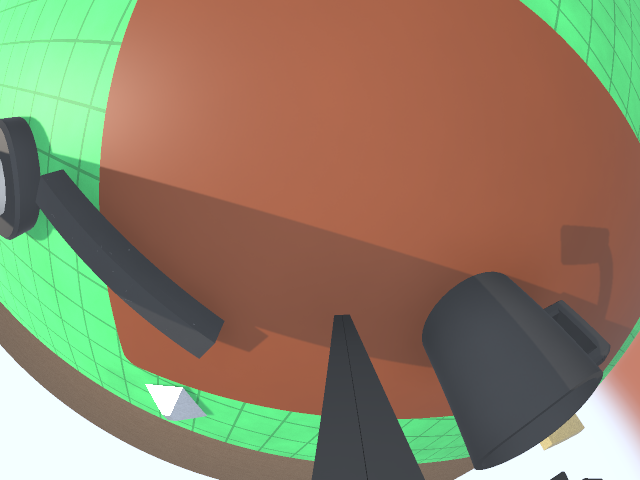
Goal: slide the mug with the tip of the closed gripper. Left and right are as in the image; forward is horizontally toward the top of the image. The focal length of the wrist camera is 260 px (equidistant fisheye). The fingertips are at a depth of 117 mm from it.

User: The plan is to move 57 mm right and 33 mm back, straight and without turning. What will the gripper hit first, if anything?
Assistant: The mug

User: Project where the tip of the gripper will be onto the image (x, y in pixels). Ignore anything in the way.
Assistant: (434, 357)

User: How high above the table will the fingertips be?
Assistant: 12 mm
